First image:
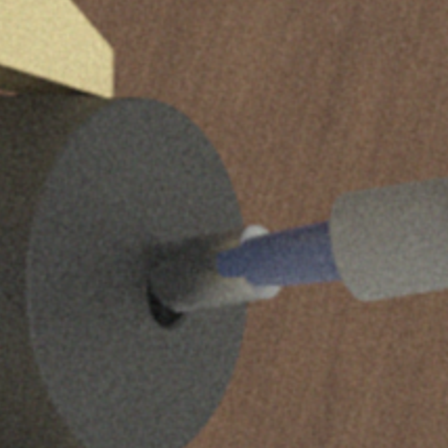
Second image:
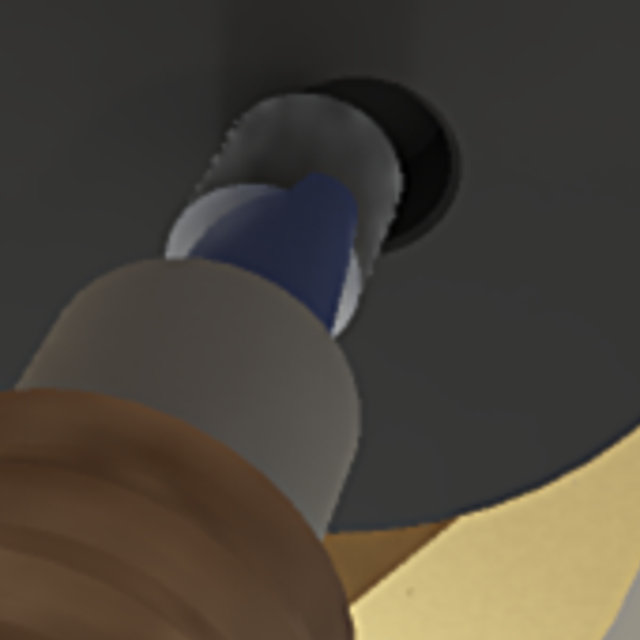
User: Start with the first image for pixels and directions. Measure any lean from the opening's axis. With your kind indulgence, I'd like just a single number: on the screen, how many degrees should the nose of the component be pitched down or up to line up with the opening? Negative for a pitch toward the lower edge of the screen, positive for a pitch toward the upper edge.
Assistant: +9°
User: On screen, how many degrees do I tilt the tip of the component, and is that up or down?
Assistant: 9°, up
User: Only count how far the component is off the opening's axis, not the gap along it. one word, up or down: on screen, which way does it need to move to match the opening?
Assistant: down
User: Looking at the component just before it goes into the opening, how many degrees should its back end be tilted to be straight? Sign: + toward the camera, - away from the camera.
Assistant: -6°
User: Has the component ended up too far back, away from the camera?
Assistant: No
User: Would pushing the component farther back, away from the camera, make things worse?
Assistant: No
